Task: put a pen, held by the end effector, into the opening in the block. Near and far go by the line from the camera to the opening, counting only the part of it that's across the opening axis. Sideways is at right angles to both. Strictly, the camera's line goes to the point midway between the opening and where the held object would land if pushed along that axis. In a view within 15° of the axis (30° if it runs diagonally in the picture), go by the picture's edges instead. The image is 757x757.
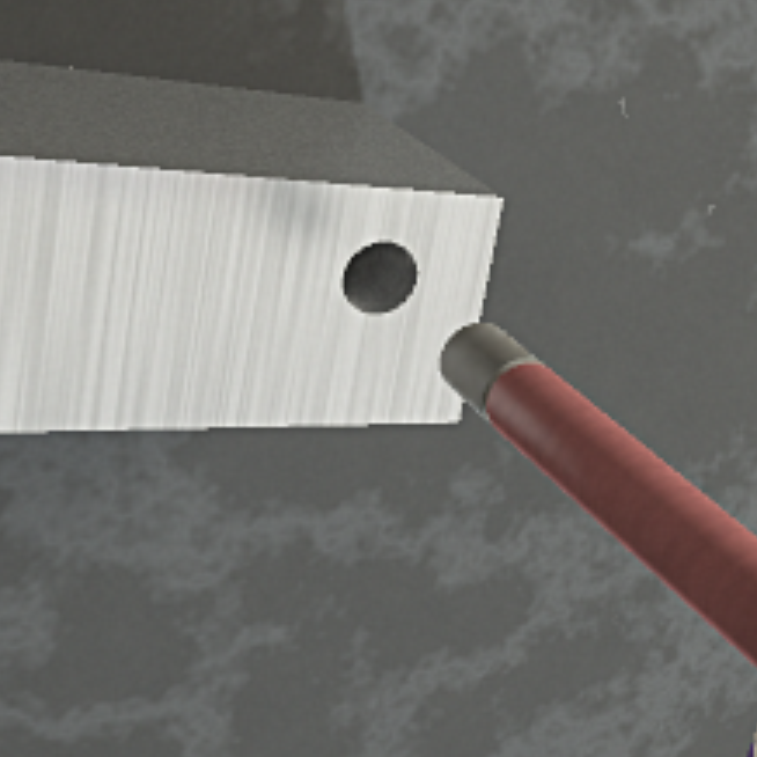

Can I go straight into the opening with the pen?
Yes. It's lined up and straight, so slide it straight in.
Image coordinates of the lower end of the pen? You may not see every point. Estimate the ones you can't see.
[470, 354]
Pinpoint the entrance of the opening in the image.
[380, 278]
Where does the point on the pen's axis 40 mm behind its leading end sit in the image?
[673, 528]
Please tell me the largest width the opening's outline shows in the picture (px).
79 px
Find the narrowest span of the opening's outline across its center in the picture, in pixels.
69 px
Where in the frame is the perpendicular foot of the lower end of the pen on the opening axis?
[468, 353]
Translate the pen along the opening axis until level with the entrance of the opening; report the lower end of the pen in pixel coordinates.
[383, 278]
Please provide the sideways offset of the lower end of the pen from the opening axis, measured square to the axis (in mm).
0.3 mm
